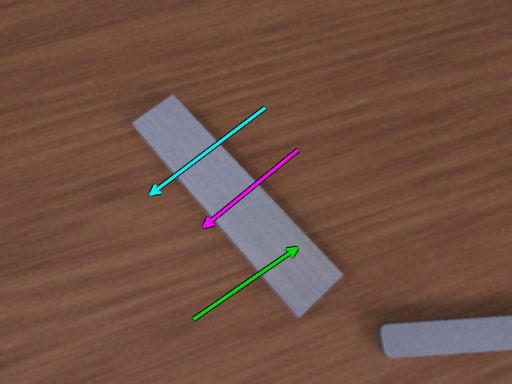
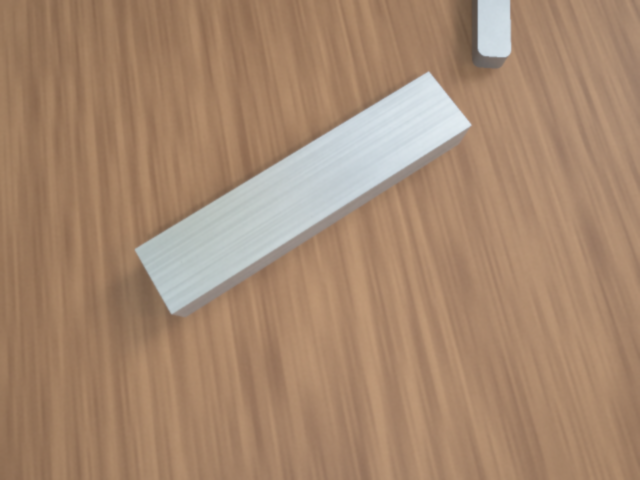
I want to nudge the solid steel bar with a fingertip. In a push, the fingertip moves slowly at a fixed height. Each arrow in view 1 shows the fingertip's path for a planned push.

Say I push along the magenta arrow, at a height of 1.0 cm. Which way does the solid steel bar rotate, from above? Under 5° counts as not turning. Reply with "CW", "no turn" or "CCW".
CW

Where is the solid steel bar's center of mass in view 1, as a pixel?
[229, 197]
